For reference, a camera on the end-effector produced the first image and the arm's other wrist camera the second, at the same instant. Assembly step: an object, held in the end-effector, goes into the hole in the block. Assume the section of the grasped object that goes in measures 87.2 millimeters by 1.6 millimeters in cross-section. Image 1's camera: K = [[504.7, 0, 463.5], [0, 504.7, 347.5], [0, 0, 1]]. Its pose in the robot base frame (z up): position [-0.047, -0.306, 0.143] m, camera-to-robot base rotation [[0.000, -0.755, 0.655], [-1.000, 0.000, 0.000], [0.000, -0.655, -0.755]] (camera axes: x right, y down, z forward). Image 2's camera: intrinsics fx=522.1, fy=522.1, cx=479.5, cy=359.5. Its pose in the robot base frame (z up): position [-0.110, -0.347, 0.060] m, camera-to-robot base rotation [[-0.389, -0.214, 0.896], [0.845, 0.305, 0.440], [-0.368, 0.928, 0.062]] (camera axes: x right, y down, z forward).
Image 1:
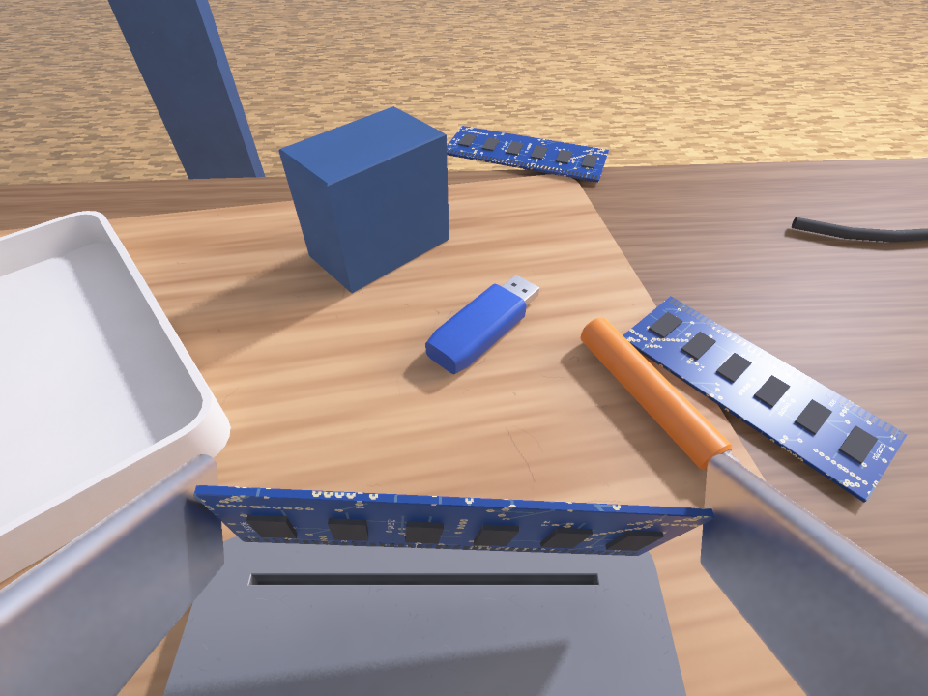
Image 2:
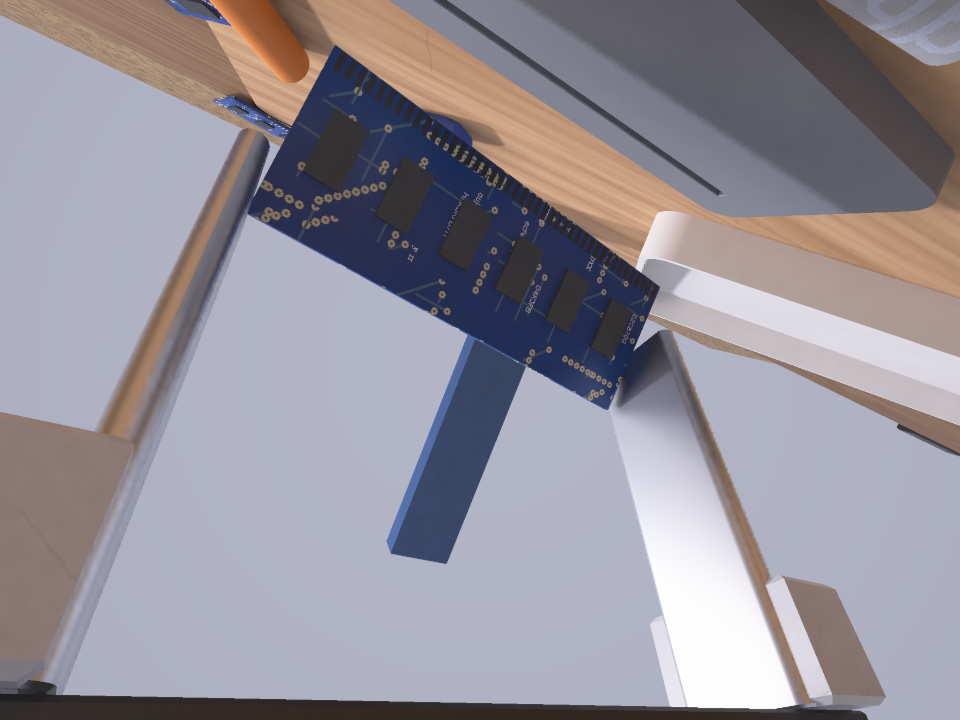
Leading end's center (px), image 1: (448, 545)
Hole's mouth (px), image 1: (423, 579)
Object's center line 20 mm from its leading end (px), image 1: (458, 522)
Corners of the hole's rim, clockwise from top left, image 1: (256, 574), (591, 574), (593, 584), (253, 584)
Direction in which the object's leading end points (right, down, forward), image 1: [-0.12, 0.54, 0.83]
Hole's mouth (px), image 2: (589, 103)
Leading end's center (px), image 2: (524, 187)
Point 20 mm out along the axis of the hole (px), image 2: (554, 193)
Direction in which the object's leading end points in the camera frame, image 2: [0.41, -0.90, 0.11]
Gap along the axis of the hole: 21.8 mm
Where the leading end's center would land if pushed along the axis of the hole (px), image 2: (563, 87)
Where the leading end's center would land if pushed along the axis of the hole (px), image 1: (450, 576)
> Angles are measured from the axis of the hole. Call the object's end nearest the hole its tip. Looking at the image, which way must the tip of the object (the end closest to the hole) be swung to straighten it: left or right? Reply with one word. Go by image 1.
right
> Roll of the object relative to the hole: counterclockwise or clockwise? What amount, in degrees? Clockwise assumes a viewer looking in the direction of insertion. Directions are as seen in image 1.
0°
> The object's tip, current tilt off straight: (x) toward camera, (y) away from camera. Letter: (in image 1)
y
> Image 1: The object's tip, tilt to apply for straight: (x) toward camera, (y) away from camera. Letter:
x
